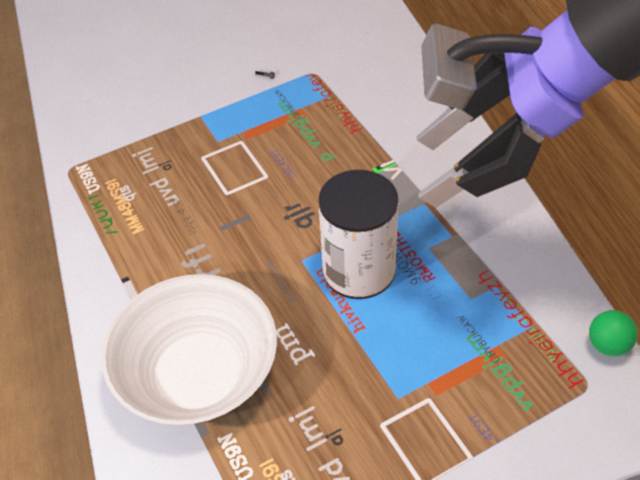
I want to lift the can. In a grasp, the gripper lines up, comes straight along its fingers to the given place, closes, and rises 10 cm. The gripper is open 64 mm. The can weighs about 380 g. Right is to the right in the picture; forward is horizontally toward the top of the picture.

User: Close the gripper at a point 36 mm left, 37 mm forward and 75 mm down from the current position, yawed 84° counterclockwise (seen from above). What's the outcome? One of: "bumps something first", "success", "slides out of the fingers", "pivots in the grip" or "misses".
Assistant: bumps something first
